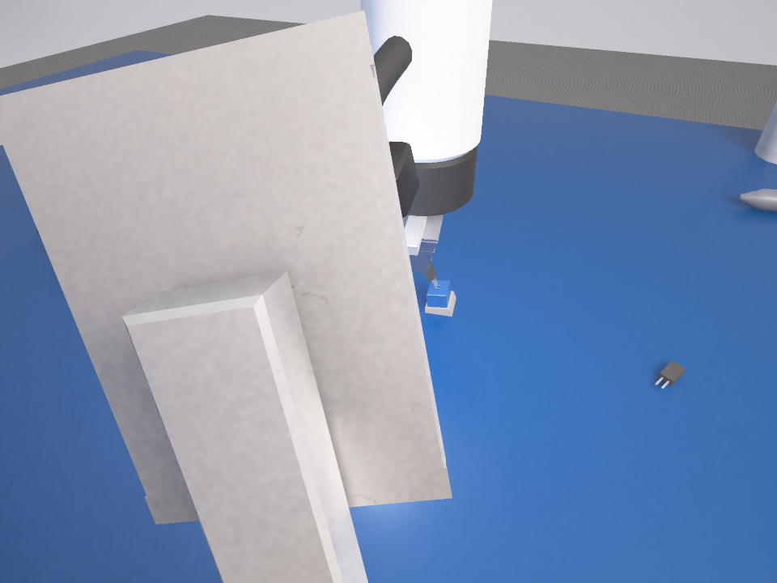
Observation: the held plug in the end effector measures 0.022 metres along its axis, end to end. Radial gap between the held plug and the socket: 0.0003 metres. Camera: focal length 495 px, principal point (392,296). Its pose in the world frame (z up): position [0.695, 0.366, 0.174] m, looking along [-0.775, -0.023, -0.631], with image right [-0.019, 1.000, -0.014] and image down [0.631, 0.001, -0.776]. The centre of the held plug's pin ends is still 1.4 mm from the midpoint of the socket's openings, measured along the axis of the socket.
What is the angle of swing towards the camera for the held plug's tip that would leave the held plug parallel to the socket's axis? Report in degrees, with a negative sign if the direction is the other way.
-5

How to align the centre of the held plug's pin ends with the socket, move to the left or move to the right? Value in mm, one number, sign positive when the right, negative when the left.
0.8

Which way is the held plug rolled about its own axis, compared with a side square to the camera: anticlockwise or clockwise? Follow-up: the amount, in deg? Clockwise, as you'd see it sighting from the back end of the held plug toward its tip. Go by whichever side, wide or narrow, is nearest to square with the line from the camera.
Can't tell exactly from this view: somewhere between 50 deg clockwise and 6 deg anticlockwise. I'd look again from closer, or from another side.

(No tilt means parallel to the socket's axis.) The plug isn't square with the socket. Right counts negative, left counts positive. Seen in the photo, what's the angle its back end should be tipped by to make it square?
-18°

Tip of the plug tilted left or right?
Right

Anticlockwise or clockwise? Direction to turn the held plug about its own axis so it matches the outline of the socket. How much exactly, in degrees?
Can't tell exactly from this view: somewhere between 50 deg clockwise and 6 deg anticlockwise. I'd look again from closer, or from another side.

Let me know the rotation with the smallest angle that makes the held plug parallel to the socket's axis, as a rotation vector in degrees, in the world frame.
[-18, 4, 0]

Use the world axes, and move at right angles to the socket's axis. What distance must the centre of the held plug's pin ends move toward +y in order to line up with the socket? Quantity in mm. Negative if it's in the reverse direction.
0.8

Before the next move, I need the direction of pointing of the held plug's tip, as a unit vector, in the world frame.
[0.10, 0.43, -0.90]

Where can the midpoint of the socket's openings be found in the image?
(438,287)

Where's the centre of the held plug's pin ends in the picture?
(436,285)

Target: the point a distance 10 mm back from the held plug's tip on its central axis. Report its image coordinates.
(430,273)

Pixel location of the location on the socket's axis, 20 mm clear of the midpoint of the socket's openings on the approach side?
(435,262)

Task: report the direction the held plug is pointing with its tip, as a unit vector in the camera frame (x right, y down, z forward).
[0.44, 0.76, 0.48]

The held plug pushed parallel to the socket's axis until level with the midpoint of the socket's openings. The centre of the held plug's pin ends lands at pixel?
(437,287)

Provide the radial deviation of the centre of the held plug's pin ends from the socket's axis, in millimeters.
0.8 mm
